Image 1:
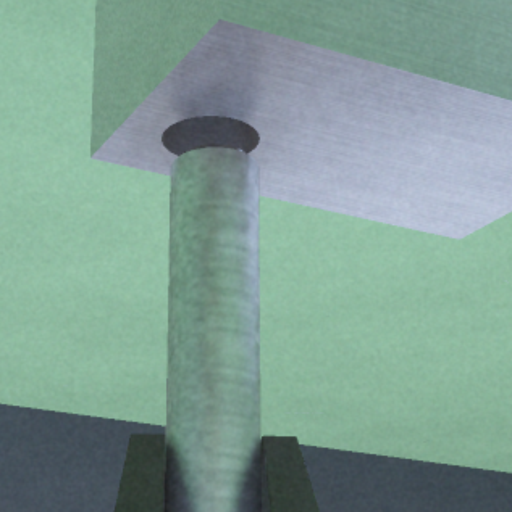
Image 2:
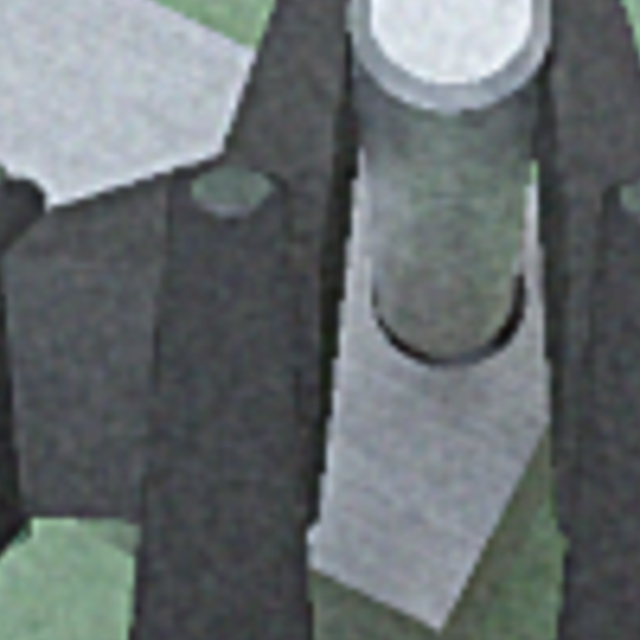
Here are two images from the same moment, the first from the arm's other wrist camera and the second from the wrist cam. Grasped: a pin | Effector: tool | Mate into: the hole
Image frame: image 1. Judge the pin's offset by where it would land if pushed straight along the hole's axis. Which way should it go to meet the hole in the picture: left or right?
Left
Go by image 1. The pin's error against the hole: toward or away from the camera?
Toward
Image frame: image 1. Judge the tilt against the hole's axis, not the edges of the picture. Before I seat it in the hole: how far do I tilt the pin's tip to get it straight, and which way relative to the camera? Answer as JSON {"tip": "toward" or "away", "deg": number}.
{"tip": "toward", "deg": 3}
